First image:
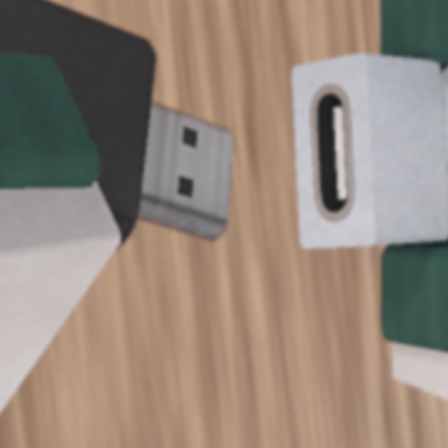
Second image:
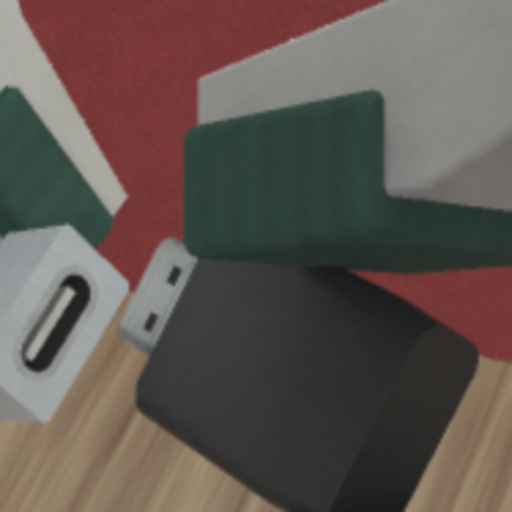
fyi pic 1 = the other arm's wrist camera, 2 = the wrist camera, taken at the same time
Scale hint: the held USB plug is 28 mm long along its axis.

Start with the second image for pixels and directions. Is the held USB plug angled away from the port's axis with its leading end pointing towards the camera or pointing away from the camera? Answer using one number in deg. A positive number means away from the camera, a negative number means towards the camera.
4
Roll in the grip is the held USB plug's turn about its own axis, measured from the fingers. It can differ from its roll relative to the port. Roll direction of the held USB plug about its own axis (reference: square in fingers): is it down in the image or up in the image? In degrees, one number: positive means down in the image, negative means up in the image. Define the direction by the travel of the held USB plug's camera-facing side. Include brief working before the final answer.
Across its leading end, its midline runs from (124, 340) to (175, 238)
Square in the fingers, that would run from (137, 343) to (162, 234)
So it's rolled about 17° up in the image
Answer: -17
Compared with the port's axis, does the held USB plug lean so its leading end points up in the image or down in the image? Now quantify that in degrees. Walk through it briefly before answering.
Leading end at (149, 289)
20 mm back along its center line: (321, 391)
If it were straight, that would be at (344, 273)
The difference has a component of 116.2 px down in the image
At about 16.05 px/mm, that's 116.2 / 16.05 = 7.2 mm
Its tail end leans asin(7.2 / 20) = 21° that way, so its leading end points up in the image
Answer: 21° up
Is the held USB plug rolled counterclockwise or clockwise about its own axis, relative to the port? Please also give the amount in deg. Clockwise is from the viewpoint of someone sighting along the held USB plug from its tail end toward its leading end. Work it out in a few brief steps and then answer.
Across its leading end, its midline runs from (124, 340) to (175, 238)
Matched to the port, that would run from (111, 331) to (186, 247)
So it's rolled about 19° counterclockwise
Answer: 19° counterclockwise
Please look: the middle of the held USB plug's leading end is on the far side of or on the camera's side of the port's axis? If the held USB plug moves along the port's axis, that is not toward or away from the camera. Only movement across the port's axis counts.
far side
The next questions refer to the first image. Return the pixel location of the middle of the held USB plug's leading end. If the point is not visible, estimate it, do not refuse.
(223, 184)
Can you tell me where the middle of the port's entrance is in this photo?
(332, 152)
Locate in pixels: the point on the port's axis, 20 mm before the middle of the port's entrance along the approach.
(90, 150)
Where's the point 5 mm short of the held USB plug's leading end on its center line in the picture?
(154, 162)
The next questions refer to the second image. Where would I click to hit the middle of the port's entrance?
(56, 322)
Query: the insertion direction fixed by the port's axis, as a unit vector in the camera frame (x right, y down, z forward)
[-0.65, 0.02, 0.76]
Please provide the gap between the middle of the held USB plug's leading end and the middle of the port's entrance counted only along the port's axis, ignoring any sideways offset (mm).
10.4
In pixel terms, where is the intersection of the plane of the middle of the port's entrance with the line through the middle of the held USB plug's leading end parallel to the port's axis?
(67, 296)
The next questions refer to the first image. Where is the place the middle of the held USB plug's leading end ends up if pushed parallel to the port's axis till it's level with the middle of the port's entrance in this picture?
(337, 183)
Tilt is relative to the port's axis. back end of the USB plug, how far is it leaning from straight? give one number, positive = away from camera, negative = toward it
+13°
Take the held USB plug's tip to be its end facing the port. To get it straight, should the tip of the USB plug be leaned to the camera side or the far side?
Lean it 13° to the far side.
